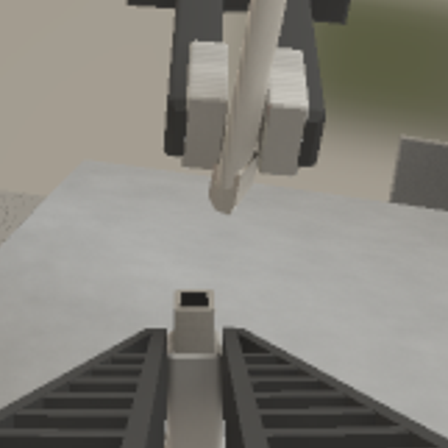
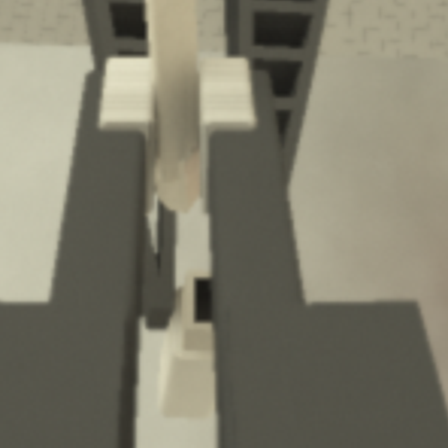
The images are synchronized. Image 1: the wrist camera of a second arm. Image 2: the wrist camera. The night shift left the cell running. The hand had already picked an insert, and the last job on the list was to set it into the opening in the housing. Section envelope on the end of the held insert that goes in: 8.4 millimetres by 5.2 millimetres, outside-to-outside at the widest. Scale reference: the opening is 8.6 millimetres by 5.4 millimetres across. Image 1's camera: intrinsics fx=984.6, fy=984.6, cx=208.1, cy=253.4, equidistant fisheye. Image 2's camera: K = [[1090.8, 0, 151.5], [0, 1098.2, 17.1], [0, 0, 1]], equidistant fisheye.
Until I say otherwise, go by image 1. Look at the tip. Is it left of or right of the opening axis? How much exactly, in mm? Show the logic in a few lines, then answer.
Tip at (227, 206), opening at (194, 299)
Gap along the axis ≈ 20.5 mm
Pushed straight in, it lands at (226, 311)
Its miss has a component of 32.6 px right
Scale that way ≈ 5.21 px/mm
Offset = 32.6 / 5.21 = 6.3 mm
Answer: Right, 6.3 mm

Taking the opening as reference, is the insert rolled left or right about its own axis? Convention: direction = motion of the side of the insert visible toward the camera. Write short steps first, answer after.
Across its tip, its midline runs from (220, 203) to (234, 209)
Matched to the opening, that would run from (219, 205) to (235, 207)
So it's rolled about 25° left
Answer: Left

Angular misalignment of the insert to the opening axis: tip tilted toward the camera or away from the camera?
Away

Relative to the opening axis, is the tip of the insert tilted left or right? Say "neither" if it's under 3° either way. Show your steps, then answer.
Tip at (227, 206)
30 mm back along its center line: (255, 65)
If it were straight, that would be at (228, 42)
The difference has a component of 25.4 px right
At about 5.87 px/mm, that's 25.4 / 5.87 = 4.3 mm
Its rear end leans asin(4.3 / 30) = 8° that way, so its tip points left
Answer: Left

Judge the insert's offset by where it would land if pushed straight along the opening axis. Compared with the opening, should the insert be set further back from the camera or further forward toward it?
Further back

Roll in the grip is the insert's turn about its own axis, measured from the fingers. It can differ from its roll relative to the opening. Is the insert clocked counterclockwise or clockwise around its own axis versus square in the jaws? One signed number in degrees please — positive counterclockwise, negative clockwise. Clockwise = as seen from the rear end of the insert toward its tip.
-25
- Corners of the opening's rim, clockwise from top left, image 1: (180, 292), (207, 292), (208, 307), (180, 307)
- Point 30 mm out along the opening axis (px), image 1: (193, 148)
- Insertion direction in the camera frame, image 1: [0.00, 0.95, 0.30]
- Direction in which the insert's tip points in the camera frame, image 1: [-0.14, 0.74, 0.65]
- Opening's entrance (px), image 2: (209, 299)
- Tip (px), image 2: (184, 203)
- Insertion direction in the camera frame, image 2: [-0.07, 0.64, 0.77]
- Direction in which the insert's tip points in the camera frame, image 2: [0.07, 0.89, 0.44]
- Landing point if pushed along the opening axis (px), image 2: (173, 263)

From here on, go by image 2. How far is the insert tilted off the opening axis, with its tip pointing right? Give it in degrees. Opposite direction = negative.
12

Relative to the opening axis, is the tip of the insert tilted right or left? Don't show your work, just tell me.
Right
